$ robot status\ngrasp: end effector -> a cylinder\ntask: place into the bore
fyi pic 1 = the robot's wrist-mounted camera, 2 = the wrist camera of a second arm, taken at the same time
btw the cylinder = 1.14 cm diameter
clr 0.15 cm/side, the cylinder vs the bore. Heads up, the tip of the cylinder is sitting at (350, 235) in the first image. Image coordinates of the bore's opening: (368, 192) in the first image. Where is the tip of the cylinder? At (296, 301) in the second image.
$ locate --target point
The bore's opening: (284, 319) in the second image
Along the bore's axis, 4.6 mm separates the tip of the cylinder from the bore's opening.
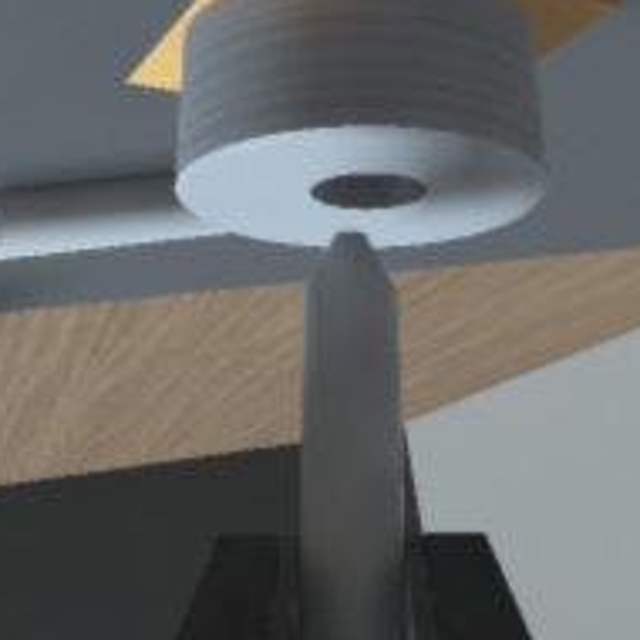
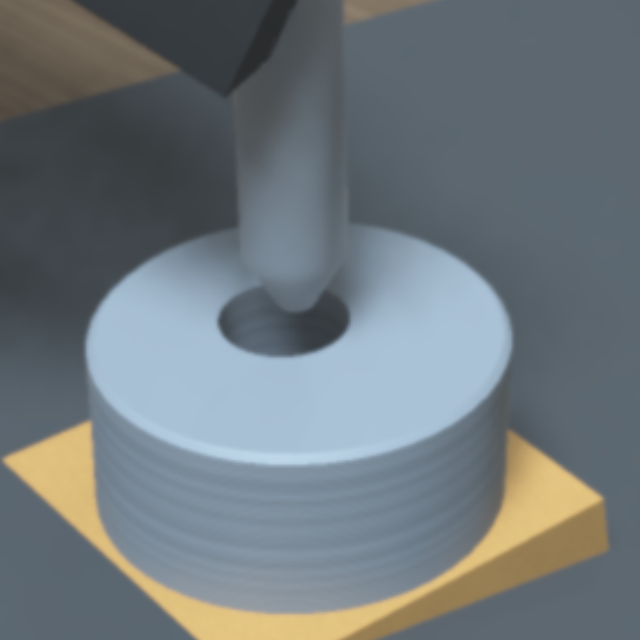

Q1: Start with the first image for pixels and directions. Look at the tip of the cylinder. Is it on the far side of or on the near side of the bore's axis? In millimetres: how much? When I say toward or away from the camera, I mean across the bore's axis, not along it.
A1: Far side, 2.7 mm
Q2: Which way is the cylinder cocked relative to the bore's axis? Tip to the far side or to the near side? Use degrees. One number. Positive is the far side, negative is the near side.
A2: 1
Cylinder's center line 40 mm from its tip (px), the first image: (352, 601)
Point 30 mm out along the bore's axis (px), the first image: (375, 453)
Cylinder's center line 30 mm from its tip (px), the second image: (288, 59)
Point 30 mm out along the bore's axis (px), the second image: (280, 81)
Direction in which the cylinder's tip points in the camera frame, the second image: [-0.05, 0.87, 0.49]
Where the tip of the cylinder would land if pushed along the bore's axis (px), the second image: (296, 336)
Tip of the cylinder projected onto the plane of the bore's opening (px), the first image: (349, 199)
